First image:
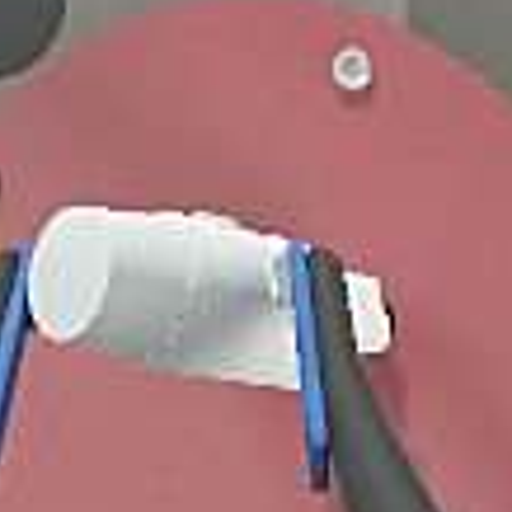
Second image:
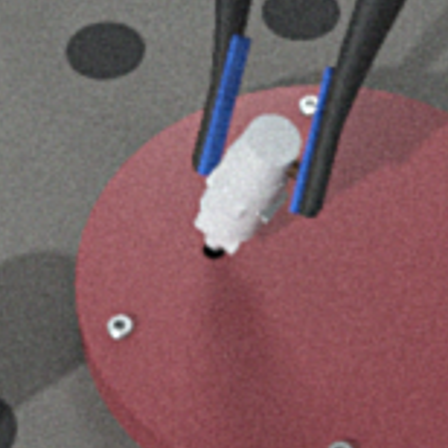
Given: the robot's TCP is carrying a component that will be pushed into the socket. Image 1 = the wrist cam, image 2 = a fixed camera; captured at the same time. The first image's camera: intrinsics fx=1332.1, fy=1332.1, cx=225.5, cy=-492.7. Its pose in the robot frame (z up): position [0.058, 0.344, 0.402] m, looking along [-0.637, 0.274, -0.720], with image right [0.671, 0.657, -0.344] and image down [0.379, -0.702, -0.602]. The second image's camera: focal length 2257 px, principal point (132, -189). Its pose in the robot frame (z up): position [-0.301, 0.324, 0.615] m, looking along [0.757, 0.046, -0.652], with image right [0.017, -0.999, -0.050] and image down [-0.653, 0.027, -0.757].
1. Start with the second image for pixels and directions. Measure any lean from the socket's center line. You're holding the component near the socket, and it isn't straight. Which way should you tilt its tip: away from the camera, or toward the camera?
toward
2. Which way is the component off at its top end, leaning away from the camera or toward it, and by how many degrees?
Toward the camera, 15°
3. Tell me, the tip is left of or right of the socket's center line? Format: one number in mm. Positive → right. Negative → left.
0.4
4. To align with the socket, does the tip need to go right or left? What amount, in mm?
Left, 0.4 mm
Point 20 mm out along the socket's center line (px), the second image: (211, 190)
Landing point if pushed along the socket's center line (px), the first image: (379, 332)
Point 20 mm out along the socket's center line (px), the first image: (324, 290)
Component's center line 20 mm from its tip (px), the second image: (238, 200)
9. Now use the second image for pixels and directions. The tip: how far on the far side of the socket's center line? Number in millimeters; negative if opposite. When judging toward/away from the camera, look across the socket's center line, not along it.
1.3
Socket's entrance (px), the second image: (214, 250)
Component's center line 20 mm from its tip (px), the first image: (265, 309)
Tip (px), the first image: (375, 330)
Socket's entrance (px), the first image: (373, 321)
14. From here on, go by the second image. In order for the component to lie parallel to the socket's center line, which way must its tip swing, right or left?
Right
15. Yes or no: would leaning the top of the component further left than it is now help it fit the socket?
yes
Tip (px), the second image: (215, 239)
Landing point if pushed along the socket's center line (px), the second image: (215, 245)
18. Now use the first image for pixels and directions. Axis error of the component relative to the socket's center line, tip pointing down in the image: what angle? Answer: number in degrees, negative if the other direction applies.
-11
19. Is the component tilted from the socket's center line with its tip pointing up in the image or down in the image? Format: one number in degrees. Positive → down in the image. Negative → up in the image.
-11
